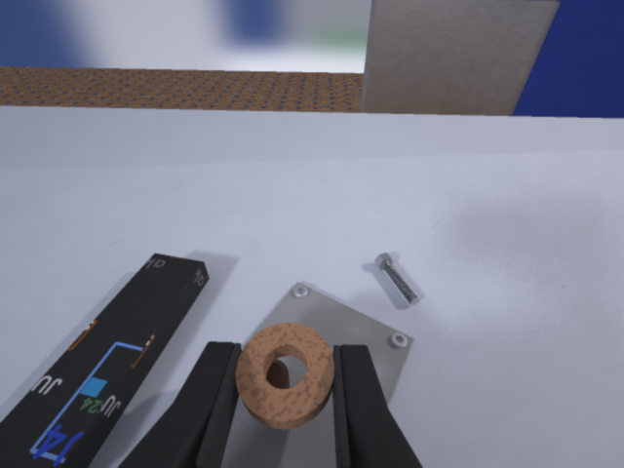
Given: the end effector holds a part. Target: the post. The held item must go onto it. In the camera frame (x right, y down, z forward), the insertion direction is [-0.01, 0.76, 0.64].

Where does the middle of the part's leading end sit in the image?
(287, 376)
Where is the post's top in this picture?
(270, 372)
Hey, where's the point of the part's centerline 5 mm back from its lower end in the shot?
(285, 368)
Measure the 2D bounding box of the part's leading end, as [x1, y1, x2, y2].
[240, 333, 333, 429]
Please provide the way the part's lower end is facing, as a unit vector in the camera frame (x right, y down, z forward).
[0.02, 0.75, 0.67]
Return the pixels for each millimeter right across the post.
3.3
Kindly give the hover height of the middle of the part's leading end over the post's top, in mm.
3 mm
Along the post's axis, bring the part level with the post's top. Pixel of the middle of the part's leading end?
(287, 380)
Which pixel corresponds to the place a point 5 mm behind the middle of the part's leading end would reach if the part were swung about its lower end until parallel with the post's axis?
(286, 368)
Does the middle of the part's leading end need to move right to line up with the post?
No
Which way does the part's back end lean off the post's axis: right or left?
Left
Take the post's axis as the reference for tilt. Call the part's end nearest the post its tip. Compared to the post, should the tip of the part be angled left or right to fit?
Left.
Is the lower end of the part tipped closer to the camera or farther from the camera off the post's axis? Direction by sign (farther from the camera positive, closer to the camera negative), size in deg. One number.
1
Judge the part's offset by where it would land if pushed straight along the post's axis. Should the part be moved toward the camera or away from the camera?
away from the camera
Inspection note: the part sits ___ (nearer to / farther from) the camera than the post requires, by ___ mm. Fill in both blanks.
Nearer to, 3 mm
